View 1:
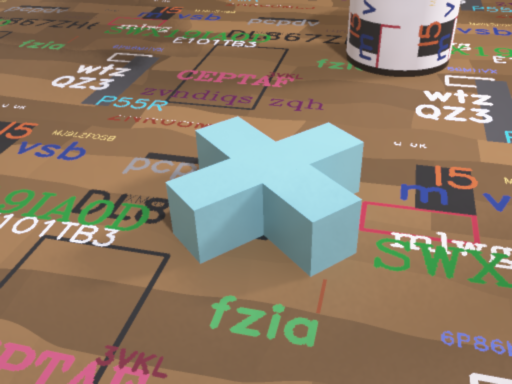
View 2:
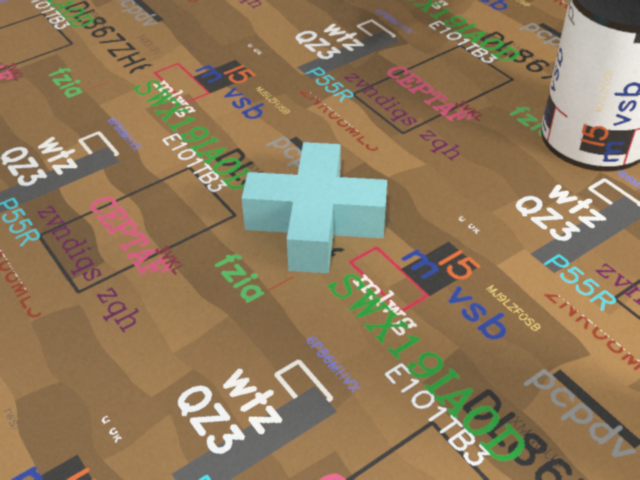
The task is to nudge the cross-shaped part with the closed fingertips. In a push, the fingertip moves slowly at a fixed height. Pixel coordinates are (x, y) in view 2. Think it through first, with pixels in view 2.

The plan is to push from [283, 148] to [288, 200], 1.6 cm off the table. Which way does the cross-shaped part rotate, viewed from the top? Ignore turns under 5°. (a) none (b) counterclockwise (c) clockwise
Center of mass: [315, 205]
Looking along the push, its line passes 1.7 cm right of the center of mass.
Pushing on the right turns it counterclockwise.
Answer: b
